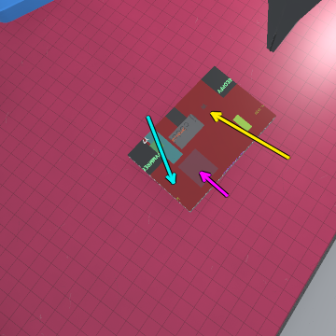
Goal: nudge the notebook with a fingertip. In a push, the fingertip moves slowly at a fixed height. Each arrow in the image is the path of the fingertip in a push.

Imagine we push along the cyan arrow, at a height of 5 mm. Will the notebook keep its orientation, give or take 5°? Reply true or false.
false
